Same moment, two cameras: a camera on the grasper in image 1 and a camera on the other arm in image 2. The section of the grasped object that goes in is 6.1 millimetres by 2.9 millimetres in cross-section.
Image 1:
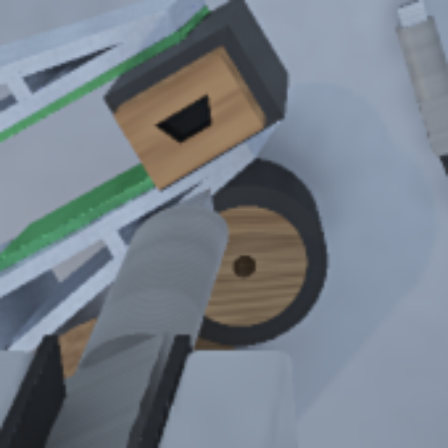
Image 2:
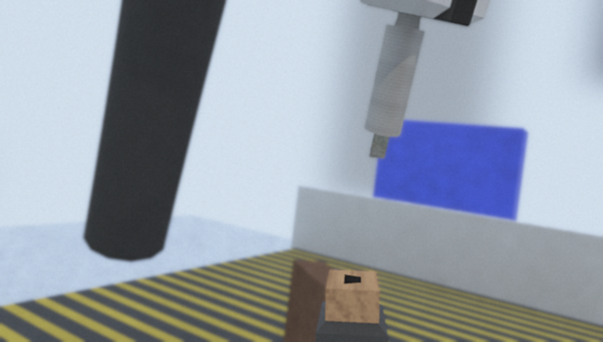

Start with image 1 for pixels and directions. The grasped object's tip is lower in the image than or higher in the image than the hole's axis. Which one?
Lower

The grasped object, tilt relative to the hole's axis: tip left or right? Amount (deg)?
Right, 7°

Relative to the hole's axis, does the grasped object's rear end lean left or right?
Left

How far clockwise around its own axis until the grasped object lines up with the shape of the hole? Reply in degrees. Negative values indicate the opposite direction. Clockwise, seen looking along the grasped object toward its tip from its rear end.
-1

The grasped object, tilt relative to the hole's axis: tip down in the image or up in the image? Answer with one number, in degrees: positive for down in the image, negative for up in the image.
-17

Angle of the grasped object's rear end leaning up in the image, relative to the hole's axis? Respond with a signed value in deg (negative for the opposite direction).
-17

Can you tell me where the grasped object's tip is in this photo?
(190, 212)

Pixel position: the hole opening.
(188, 121)

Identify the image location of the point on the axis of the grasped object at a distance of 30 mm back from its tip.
(104, 441)

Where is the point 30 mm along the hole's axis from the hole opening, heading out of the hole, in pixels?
(159, 194)

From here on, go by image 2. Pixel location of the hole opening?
(352, 279)

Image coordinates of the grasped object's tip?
(376, 154)

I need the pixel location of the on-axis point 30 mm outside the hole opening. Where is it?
(354, 117)

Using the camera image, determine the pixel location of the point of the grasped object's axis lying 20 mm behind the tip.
(401, 43)

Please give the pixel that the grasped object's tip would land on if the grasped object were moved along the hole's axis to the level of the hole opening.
(374, 280)

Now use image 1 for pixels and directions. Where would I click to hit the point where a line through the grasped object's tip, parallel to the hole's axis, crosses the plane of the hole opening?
(208, 154)
